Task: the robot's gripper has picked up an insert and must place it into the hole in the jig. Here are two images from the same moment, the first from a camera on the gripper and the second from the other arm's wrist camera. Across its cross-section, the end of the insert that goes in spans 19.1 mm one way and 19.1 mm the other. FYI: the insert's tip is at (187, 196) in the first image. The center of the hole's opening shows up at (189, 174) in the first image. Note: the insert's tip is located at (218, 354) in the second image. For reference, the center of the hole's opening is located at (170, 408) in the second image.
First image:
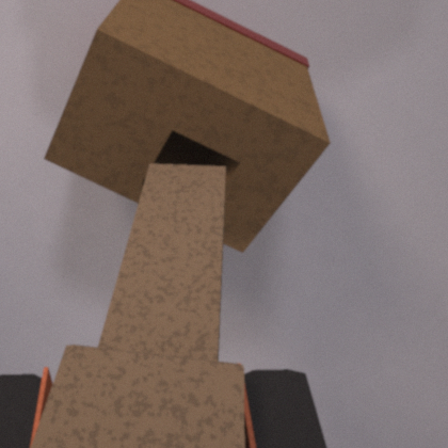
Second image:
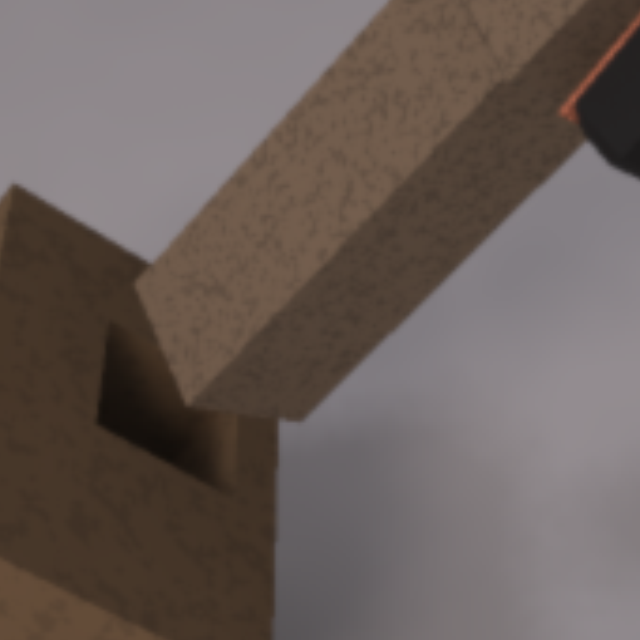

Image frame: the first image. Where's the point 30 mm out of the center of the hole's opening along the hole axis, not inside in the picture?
(178, 244)
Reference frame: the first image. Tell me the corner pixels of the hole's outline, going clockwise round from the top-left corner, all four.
(172, 129), (240, 162), (204, 214), (141, 184)
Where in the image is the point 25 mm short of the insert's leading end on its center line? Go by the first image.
(177, 261)
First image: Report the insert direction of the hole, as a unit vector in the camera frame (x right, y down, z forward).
[0.20, -0.50, 0.84]
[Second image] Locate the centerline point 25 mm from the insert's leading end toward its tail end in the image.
(341, 225)
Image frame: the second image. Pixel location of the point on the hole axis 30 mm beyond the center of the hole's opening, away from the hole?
(314, 258)
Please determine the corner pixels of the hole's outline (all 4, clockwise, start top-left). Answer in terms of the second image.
(109, 319), (238, 393), (233, 499), (95, 424)
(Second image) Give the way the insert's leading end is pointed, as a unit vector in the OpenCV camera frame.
[-0.65, 0.59, 0.48]
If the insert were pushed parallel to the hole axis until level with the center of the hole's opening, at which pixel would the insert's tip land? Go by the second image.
(169, 405)
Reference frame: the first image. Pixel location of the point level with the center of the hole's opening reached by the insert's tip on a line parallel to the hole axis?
(190, 174)
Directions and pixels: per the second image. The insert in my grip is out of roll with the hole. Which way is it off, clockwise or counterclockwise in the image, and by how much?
Counterclockwise, by 27.7°.
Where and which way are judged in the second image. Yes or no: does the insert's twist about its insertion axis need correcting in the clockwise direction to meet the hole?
Yes
